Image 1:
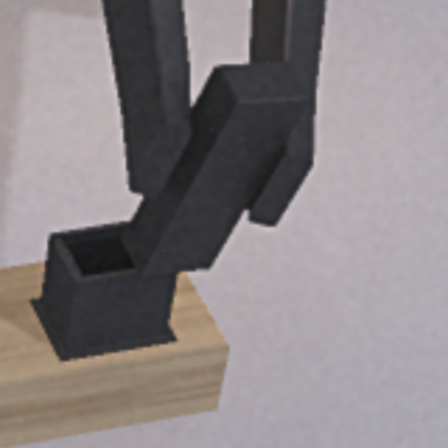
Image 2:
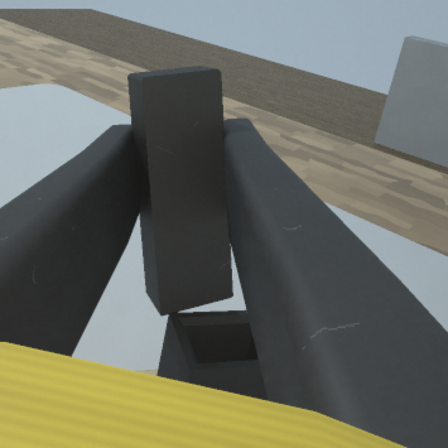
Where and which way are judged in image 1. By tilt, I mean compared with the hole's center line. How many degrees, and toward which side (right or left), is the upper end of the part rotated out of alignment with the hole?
14.5° to the right
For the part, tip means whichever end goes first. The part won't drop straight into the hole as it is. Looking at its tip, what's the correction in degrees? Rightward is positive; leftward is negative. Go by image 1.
+14.5°
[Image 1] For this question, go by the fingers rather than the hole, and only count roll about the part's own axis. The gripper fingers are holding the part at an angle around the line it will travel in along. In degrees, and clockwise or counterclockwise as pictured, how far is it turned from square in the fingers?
24.0 degrees, counterclockwise
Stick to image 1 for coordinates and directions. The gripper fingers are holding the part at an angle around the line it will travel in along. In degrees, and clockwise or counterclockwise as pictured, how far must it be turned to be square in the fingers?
24.0 degrees, clockwise
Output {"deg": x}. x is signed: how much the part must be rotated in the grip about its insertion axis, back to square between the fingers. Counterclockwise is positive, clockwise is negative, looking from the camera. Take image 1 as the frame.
{"deg": -24.0}
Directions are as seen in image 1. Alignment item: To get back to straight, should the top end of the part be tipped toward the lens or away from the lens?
The top end should be tipped 4.1° away from the lens.
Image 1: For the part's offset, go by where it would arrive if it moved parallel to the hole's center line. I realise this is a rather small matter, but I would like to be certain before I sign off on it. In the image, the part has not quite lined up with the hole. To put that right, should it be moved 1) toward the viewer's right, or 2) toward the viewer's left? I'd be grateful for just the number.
2
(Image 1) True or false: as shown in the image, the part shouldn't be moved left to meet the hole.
False
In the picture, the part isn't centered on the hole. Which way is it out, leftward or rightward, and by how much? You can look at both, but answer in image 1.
Rightward, 12.3 mm
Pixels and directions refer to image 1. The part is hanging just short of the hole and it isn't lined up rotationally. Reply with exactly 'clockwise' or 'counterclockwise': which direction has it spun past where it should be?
counterclockwise
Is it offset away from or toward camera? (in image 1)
Toward
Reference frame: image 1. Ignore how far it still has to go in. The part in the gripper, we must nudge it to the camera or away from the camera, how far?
Away from the camera, 5.1 mm.
